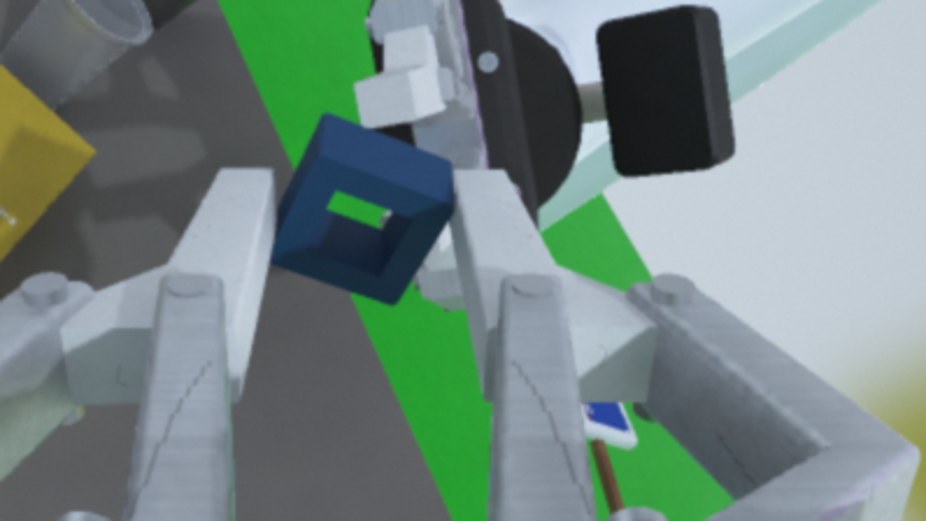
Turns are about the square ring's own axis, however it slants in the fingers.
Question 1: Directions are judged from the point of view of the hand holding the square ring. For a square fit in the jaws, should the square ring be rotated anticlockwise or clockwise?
anticlockwise
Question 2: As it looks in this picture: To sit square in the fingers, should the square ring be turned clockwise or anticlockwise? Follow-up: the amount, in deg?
anticlockwise, 23.1°
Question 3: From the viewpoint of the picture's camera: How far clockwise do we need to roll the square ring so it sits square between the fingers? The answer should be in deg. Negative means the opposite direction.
-23.1
